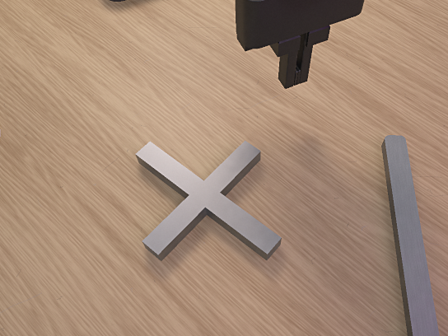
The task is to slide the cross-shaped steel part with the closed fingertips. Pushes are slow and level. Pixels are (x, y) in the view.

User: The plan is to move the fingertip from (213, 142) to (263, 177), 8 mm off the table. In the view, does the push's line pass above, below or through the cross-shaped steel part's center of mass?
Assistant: Above it

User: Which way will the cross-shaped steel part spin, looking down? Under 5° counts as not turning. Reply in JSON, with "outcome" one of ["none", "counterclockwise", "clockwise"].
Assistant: {"outcome": "clockwise"}
